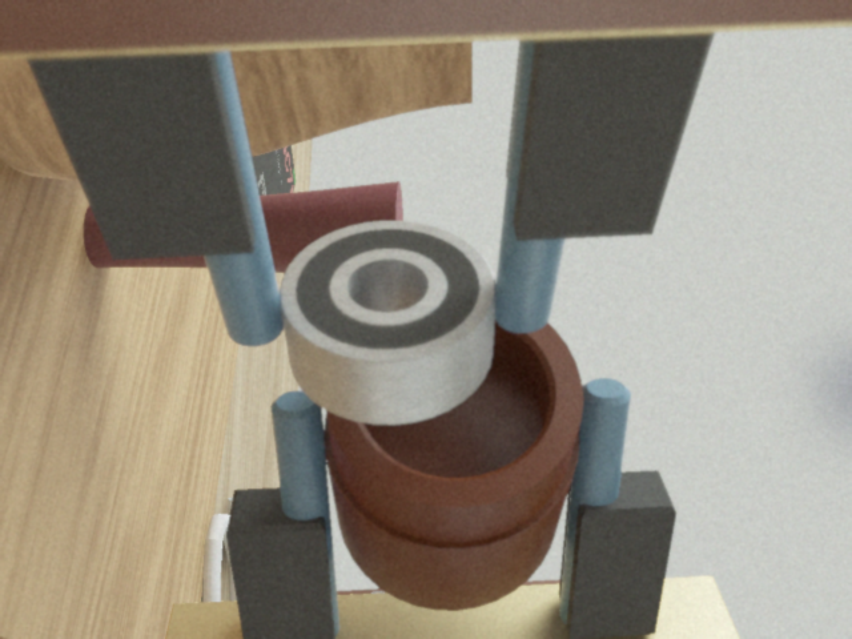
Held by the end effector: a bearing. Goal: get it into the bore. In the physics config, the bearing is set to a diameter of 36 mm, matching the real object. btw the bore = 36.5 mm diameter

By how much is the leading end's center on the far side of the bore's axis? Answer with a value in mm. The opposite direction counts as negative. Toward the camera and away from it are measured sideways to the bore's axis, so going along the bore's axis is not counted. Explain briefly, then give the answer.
Leading end at (390, 346), bore at (453, 387)
Gap along the axis ≈ 13.0 mm
Pushed straight in, it lands at (392, 385)
Its miss has a component of 1.8 px farther from the camera
Scale that way ≈ 4.52 px/mm
Offset = 1.8 / 4.52 = 0.4 mm
So: +0.4

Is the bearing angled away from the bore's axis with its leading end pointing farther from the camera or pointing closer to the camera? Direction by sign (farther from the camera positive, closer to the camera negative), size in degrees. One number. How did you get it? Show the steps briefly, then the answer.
If it were straight, the bearing would be seen about 34° from end-on
It's seen about 45° from end-on
Its rear end leans 45 - 34 = 11° farther from the camera, so its leading end points closer to the camera
So: -11

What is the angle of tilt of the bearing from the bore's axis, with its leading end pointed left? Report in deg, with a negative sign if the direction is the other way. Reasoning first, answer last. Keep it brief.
Leading end at (390, 346)
10 mm back along its center line: (388, 304)
If it were straight, that would be at (389, 313)
The difference has a component of 0.6 px left
At about 5.91 px/mm, that's 0.6 / 5.91 = 0.1 mm
Its rear end leans asin(0.1 / 10) = 1° that way, so its leading end points right
So: -1

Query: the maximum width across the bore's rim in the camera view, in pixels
193 px

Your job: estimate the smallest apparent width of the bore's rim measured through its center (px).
165 px

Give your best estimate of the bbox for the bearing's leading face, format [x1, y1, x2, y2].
[289, 280, 492, 424]

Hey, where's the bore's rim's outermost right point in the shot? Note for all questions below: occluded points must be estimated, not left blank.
(550, 387)

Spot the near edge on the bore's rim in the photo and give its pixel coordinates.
(455, 475)

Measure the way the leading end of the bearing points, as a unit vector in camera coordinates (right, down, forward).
[0.01, 0.73, 0.68]

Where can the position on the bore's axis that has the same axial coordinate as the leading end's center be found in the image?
(455, 348)

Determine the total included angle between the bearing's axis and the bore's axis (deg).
11°
